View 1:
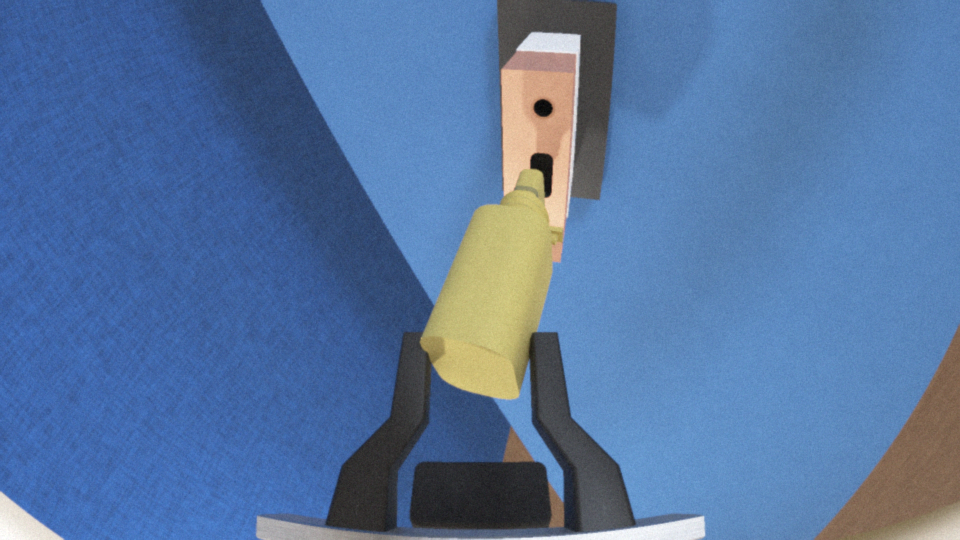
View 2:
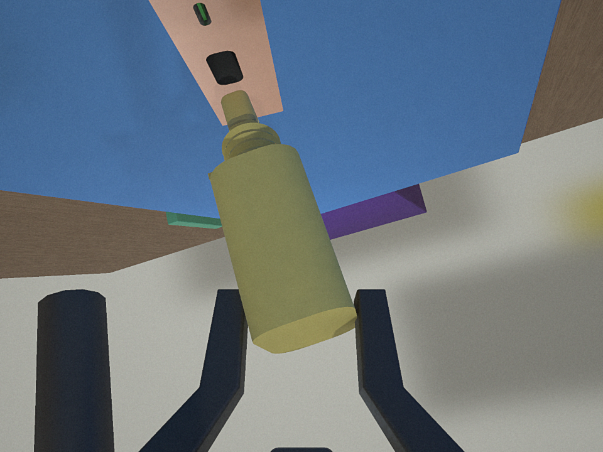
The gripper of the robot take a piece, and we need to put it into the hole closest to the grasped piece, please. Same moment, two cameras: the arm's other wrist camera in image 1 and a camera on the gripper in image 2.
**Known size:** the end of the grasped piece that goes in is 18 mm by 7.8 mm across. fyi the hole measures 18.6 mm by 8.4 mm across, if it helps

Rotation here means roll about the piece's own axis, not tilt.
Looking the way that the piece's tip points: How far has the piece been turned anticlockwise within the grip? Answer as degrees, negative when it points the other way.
9
